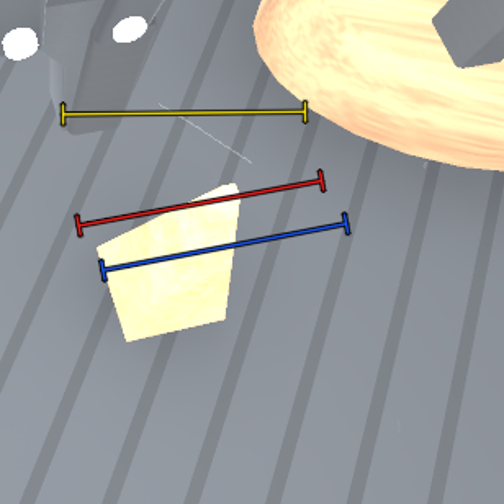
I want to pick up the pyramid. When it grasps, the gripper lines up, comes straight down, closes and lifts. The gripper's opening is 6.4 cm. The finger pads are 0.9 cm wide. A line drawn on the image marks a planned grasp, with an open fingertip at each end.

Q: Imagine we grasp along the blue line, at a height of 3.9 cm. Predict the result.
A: It's held firmly, and lifts cleanly.
